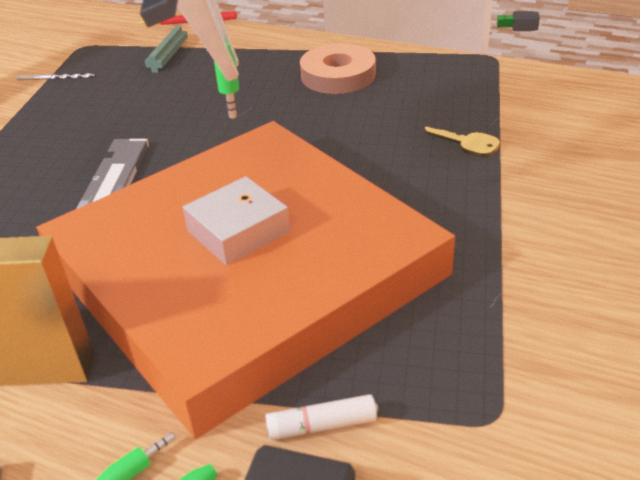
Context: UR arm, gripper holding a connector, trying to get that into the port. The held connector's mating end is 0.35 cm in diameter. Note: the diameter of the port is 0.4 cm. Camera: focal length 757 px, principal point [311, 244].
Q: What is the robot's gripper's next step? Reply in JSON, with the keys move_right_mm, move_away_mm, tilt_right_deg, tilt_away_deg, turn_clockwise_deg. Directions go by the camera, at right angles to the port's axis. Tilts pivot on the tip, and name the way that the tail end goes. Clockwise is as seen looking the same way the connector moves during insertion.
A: {"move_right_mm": 0.0, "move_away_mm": 0.1, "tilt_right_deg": 0, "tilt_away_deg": 0, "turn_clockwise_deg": 0}

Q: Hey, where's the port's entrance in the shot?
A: [244, 197]

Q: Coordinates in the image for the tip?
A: [233, 117]

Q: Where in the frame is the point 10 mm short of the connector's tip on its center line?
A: [230, 97]

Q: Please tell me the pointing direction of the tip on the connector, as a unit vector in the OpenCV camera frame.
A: [0.06, 0.77, 0.64]

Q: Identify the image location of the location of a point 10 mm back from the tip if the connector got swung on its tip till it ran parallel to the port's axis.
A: [230, 97]

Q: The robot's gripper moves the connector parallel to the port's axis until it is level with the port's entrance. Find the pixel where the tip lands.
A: [244, 197]
